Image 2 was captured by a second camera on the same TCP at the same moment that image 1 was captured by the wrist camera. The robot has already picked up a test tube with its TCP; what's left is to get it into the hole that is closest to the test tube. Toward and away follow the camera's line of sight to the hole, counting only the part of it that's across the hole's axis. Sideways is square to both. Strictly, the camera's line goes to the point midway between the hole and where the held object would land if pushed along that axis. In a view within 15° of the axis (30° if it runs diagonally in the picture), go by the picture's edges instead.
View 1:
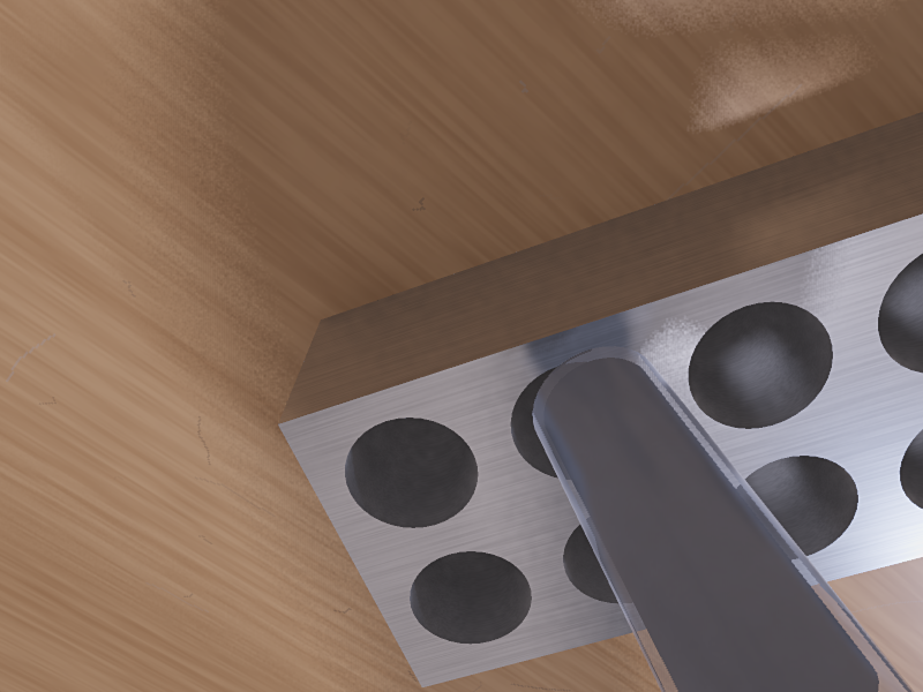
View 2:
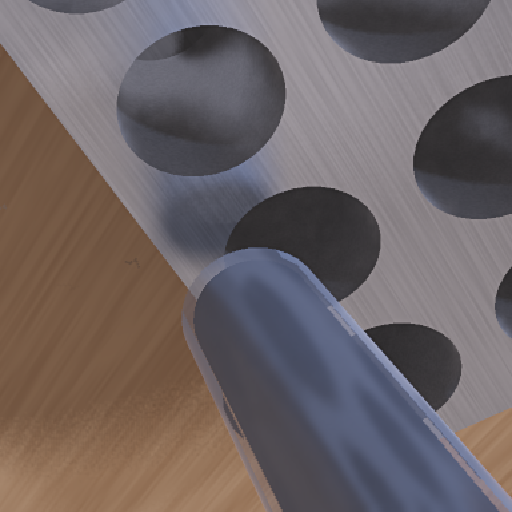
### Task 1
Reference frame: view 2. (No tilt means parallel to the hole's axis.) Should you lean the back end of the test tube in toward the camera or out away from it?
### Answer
away
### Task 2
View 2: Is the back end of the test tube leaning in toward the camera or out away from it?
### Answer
toward
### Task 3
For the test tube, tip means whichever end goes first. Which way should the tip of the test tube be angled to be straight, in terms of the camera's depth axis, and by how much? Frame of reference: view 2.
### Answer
Toward the camera, 11°
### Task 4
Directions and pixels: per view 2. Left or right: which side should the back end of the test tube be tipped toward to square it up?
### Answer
Left
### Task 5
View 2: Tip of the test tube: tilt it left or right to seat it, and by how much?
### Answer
Right by 7°
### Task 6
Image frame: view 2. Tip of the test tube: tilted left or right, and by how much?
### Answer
Left by 7°
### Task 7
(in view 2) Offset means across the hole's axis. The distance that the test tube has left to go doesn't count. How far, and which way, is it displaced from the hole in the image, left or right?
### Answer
12.1 mm left
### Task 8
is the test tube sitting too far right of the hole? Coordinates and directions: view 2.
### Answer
no
